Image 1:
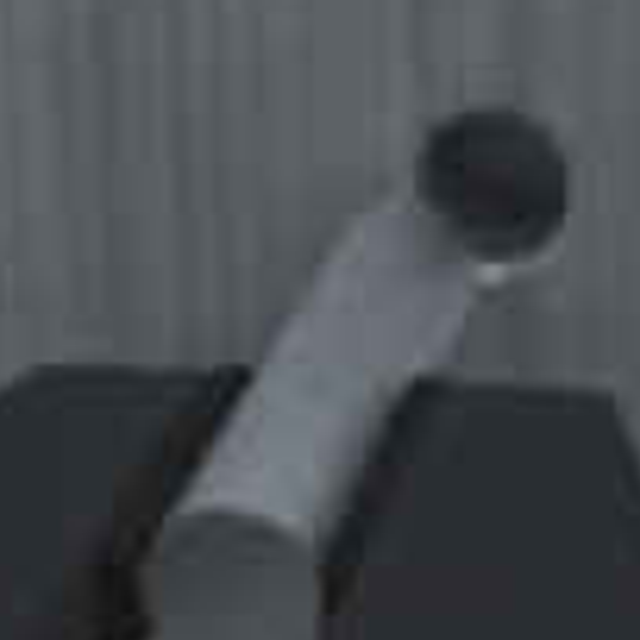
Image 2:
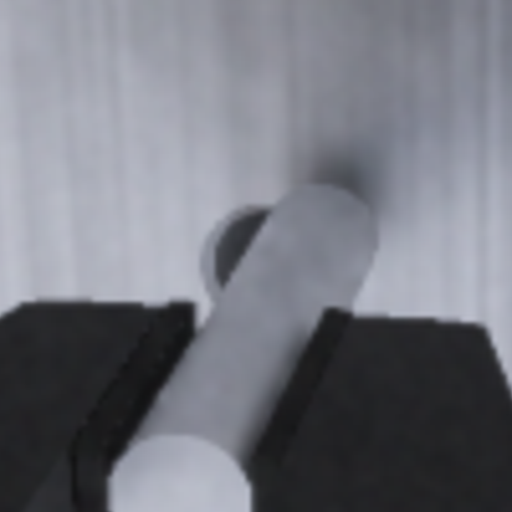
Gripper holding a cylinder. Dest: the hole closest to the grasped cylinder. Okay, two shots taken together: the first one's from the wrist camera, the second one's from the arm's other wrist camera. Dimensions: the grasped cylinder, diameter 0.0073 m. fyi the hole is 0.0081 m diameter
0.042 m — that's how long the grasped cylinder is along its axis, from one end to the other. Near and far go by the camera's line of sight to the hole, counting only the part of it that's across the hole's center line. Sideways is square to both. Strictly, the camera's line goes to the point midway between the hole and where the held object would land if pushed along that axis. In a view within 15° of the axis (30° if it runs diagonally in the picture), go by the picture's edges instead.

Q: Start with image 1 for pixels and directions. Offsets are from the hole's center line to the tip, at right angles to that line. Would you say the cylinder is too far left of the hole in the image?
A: Yes
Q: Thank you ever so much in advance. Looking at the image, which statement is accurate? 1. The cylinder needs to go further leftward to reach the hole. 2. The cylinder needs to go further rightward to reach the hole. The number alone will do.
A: 2
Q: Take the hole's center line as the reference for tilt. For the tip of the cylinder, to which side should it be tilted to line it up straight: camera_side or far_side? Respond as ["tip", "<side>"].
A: ["tip", "far_side"]
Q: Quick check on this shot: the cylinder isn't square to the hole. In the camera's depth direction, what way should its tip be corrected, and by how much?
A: Away from the camera, 2.2°
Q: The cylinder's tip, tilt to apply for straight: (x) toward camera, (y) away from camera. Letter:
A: y
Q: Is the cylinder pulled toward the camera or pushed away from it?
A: pushed
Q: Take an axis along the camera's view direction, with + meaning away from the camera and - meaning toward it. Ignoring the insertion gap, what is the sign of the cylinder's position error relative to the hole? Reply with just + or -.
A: +
